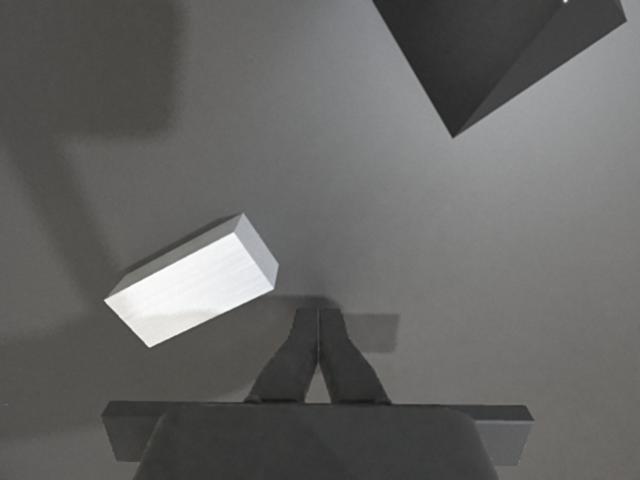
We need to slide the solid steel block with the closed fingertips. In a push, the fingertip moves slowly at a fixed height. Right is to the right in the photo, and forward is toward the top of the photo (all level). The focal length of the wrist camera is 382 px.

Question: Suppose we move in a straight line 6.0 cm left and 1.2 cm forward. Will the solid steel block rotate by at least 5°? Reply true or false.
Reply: true

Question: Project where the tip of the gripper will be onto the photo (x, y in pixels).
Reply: (162, 297)

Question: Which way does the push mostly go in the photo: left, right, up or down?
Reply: left

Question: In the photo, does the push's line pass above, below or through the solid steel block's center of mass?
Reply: Below it

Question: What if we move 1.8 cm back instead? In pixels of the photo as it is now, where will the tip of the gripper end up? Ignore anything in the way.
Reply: (318, 357)

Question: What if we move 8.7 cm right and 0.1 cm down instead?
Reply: (537, 321)
